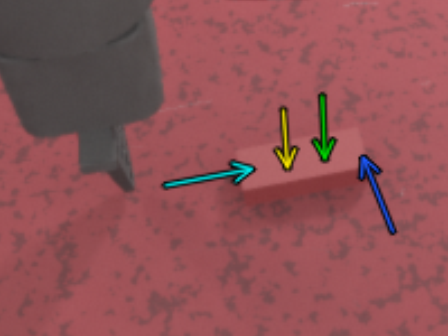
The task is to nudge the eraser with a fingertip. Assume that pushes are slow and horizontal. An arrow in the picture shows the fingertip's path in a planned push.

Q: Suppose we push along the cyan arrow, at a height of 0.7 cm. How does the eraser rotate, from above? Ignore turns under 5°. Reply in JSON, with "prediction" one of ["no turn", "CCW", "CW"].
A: {"prediction": "no turn"}
